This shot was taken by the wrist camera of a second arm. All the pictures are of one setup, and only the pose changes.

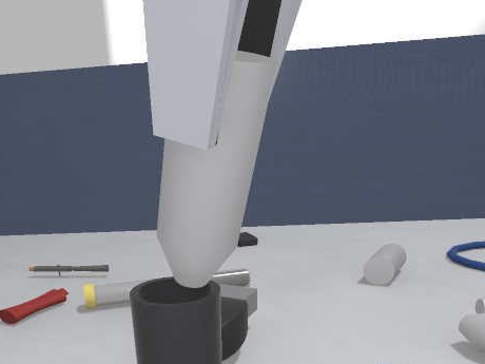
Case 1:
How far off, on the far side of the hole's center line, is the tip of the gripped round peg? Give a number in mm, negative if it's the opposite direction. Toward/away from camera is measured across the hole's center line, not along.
-3.0
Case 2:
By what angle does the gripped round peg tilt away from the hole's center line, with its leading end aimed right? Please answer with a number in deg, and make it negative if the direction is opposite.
-9
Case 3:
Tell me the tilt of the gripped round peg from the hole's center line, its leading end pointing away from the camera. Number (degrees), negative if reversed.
15
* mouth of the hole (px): (174, 290)
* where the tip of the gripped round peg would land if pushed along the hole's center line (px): (191, 292)

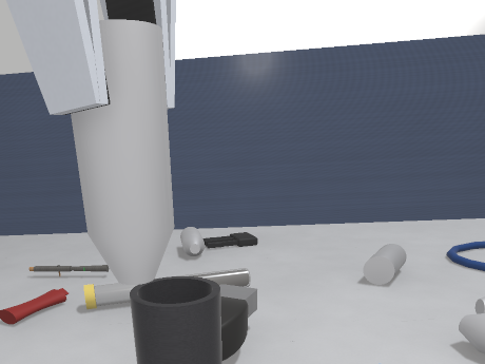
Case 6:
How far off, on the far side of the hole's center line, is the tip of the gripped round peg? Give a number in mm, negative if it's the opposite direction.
-10.0
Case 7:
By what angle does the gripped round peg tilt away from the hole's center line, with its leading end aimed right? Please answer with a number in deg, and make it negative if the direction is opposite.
0
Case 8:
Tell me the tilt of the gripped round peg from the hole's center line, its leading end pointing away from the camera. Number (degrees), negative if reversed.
0
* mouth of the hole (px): (174, 290)
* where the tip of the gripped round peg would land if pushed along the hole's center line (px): (139, 306)

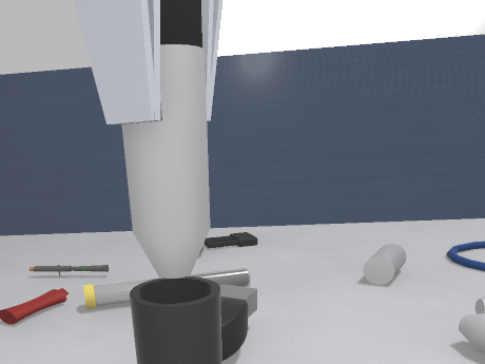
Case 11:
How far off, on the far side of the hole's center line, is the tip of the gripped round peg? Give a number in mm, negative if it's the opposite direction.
-0.1
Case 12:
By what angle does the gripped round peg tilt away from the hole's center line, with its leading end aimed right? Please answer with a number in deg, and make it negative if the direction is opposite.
0
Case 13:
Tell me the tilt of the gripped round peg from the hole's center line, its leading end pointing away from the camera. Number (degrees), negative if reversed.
0
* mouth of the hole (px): (174, 290)
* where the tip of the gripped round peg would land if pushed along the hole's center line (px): (175, 290)

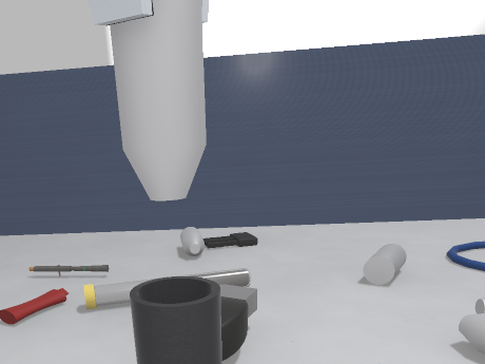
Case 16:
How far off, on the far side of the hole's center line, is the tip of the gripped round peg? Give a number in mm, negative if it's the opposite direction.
-0.3
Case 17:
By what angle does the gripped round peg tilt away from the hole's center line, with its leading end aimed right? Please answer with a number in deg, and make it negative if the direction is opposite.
0
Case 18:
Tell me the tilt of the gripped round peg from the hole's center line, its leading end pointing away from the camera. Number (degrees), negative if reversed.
0
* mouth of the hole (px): (174, 290)
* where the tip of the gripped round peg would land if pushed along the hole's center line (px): (174, 290)

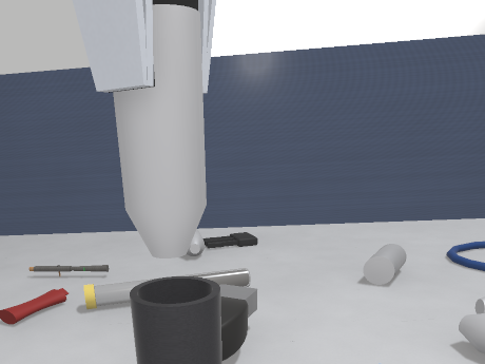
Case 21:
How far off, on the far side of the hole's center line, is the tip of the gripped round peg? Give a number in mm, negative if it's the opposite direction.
-2.7
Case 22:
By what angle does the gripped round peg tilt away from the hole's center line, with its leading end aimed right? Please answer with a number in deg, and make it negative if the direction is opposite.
0
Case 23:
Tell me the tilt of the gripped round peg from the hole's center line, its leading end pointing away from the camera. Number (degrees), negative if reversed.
0
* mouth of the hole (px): (174, 290)
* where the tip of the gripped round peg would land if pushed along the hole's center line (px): (172, 293)

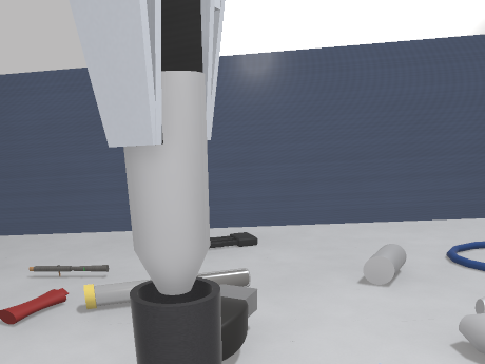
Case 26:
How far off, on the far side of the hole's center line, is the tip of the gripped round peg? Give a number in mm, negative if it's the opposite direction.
0.0
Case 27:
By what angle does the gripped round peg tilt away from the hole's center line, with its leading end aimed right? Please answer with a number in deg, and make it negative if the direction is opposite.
0
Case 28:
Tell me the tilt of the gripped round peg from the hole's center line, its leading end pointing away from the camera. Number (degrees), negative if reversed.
0
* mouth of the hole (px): (174, 290)
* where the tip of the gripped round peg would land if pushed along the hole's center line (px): (174, 290)

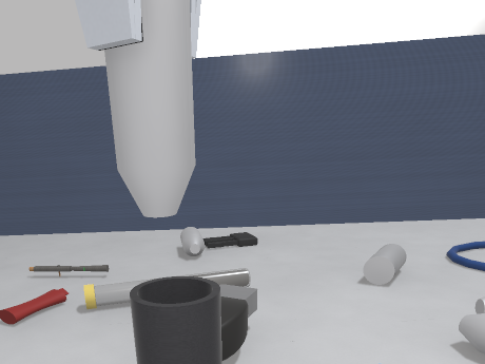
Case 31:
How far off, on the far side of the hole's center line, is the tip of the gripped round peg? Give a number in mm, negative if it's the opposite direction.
5.8
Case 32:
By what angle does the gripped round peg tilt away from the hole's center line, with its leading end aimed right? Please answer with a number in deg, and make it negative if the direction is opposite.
0
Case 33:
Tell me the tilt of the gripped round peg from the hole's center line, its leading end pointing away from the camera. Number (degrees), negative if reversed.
2
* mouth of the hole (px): (174, 290)
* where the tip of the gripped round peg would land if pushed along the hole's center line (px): (165, 283)

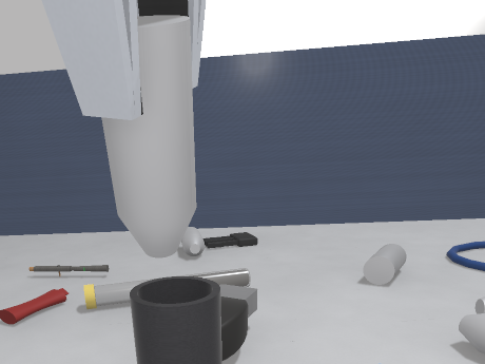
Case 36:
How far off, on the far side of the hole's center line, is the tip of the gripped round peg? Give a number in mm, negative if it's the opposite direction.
3.3
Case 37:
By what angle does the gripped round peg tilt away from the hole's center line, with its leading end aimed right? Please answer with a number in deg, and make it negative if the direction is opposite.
1
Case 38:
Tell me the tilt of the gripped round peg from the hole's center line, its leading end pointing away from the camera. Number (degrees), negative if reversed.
17
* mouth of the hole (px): (174, 290)
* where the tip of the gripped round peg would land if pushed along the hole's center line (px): (163, 286)
